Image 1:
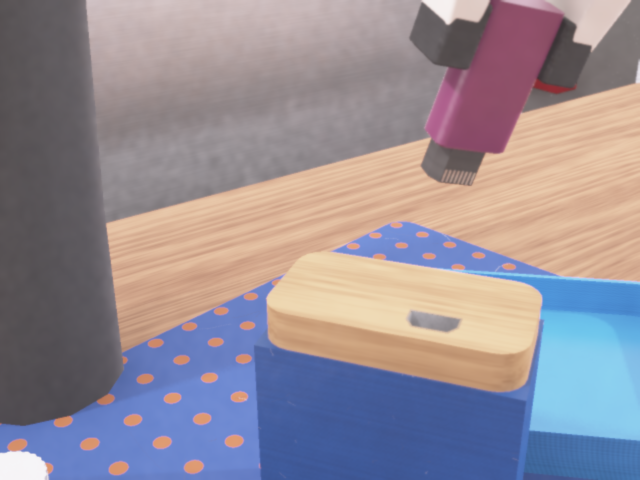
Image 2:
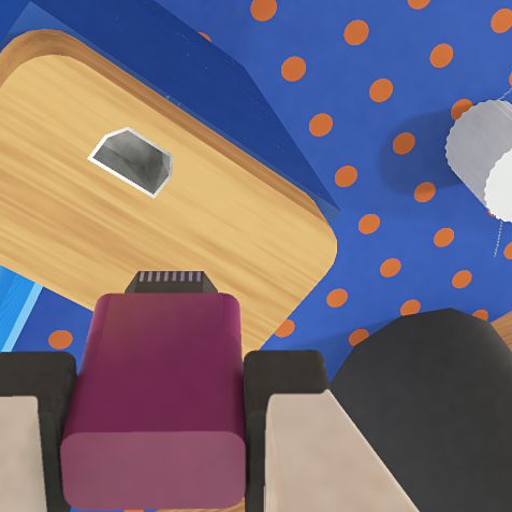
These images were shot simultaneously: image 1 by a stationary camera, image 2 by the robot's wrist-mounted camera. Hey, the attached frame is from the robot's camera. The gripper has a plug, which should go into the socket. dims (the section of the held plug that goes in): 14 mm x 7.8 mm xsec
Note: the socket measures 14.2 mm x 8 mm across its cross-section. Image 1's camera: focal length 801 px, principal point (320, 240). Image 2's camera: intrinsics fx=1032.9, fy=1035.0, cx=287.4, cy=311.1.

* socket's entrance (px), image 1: (432, 321)
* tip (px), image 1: (449, 177)
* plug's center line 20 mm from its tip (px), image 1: (477, 107)
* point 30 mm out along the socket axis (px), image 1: (438, 225)
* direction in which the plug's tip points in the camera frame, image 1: [-0.27, 0.82, 0.50]
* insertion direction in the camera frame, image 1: [0.01, 0.90, 0.44]
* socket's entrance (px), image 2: (136, 160)
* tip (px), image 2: (171, 294)
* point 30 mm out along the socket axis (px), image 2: (168, 244)
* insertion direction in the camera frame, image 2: [-0.29, -0.57, 0.77]
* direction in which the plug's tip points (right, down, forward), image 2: [-0.06, -0.43, 0.90]
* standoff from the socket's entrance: 43.3 mm
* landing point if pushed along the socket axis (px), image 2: (123, 164)
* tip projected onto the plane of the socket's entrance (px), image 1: (439, 319)

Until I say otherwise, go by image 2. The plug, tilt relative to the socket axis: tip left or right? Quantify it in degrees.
10° right

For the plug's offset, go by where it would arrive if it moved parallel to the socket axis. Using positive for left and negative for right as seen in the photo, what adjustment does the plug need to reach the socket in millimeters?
-2.4 mm

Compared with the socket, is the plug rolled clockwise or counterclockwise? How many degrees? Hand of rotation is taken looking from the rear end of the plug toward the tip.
38° counterclockwise

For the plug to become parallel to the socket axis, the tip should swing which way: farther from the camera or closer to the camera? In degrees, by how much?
14° closer

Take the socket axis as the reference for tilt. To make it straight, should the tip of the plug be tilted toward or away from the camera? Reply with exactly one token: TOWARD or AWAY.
TOWARD
